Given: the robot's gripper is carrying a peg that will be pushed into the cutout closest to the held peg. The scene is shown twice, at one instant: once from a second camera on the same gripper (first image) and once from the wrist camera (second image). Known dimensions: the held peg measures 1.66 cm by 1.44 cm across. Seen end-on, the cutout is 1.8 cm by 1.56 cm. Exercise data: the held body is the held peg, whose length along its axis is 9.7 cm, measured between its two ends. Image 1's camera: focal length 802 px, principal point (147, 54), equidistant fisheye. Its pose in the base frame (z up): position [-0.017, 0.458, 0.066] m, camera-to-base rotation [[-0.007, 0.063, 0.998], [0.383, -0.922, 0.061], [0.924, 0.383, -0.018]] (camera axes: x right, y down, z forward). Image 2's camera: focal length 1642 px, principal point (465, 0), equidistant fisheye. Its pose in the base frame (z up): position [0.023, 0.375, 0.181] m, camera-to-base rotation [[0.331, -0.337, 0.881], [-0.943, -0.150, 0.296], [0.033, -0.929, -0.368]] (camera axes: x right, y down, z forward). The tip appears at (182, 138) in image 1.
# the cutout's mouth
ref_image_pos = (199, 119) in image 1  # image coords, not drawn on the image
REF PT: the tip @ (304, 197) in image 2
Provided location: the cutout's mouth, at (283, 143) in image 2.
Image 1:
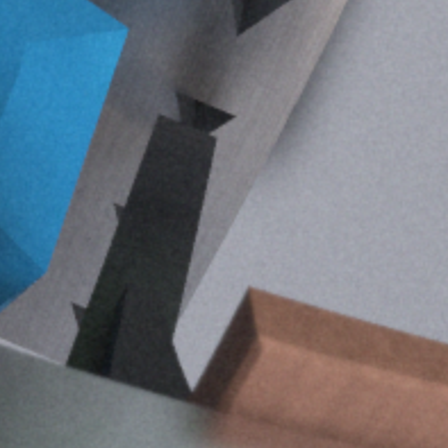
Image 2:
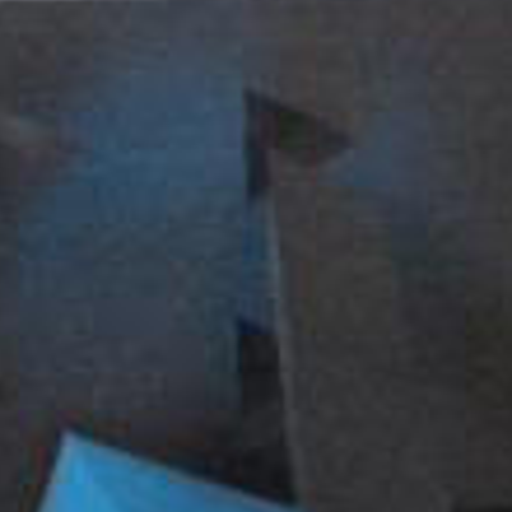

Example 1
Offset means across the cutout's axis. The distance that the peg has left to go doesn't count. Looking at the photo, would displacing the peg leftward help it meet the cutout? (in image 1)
No
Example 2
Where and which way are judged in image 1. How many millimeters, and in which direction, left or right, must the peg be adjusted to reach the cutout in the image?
3.1 mm, right
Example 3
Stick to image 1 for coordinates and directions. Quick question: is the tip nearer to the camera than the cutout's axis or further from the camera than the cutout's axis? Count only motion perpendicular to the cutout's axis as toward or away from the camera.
further
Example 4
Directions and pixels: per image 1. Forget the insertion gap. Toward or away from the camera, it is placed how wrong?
Too far away from the camera
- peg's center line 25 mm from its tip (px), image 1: (167, 188)
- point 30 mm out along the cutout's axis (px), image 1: (184, 175)
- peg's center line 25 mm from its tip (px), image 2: (319, 298)
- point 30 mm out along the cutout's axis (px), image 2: (298, 256)
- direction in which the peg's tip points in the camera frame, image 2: [-0.16, -0.37, 0.92]
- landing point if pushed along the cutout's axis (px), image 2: (299, 162)
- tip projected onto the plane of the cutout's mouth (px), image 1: (187, 121)
